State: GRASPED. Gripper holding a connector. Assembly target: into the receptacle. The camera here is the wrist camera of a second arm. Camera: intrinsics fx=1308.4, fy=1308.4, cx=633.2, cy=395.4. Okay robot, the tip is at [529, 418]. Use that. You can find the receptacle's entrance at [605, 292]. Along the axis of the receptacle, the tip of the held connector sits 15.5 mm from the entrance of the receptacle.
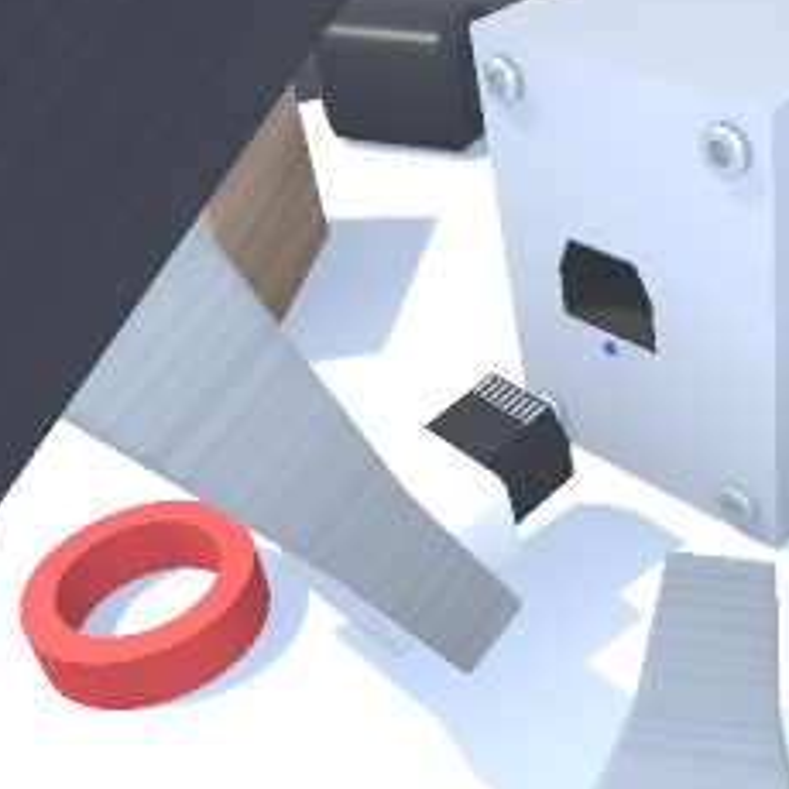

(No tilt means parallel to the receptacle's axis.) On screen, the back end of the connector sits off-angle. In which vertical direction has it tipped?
Down
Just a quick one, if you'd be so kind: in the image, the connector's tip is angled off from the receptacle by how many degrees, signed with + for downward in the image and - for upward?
-4.4°
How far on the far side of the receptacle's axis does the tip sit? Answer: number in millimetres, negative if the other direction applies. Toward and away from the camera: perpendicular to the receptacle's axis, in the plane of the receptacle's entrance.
6.7
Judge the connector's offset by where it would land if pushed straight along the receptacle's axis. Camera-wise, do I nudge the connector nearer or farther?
nearer
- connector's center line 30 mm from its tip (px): [341, 574]
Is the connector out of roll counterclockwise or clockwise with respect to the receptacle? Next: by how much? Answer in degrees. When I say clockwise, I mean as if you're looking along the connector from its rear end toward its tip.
clockwise, 4.8°
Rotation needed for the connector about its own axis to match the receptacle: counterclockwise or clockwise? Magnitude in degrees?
counterclockwise, 4.8°
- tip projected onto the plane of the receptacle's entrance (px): [613, 359]
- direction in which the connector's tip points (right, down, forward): [0.66, -0.57, 0.48]
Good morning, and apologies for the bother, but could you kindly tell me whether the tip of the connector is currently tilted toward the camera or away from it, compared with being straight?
Toward
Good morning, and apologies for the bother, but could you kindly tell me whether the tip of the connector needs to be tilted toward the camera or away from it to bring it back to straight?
Away
